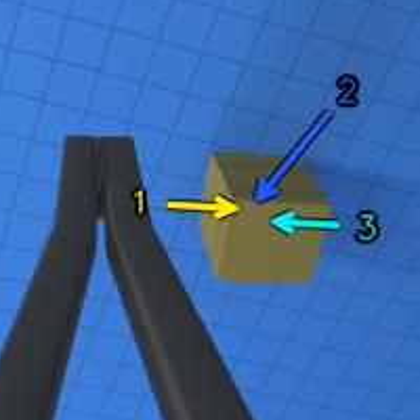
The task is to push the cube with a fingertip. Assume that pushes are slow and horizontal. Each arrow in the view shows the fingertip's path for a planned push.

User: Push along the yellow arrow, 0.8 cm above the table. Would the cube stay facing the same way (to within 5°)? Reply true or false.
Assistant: false
